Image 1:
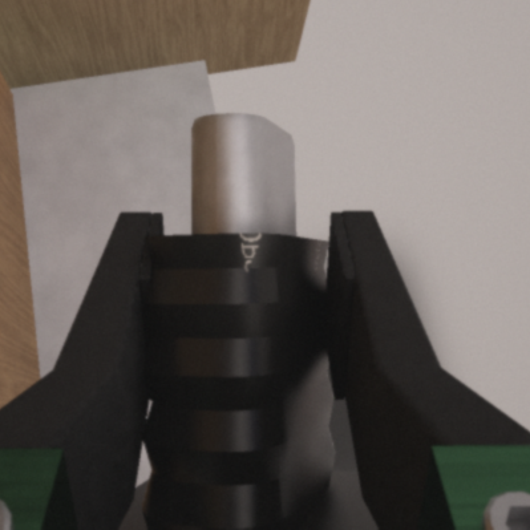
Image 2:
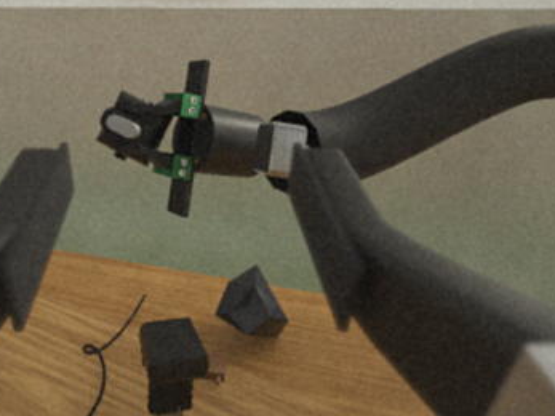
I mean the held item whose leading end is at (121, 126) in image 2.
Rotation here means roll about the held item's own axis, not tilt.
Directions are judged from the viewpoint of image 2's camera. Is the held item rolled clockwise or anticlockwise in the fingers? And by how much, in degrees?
clockwise, 19 deg
